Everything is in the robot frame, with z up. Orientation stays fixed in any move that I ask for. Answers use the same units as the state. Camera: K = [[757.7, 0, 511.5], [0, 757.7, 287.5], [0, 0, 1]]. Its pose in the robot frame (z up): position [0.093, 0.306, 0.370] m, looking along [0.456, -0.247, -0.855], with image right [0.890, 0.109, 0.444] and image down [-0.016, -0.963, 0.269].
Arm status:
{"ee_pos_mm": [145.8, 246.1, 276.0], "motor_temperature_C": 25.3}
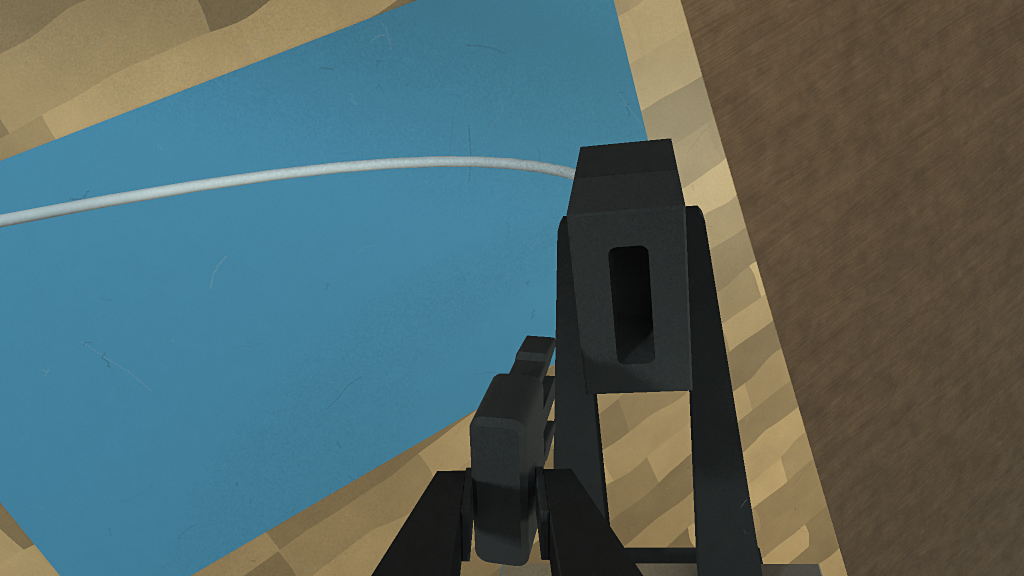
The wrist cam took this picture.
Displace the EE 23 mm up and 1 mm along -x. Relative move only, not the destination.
[-1.0, 0.0, 23.0]
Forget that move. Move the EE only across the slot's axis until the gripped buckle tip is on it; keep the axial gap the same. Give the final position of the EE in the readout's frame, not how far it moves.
[156.1, 264.2, 287.3]
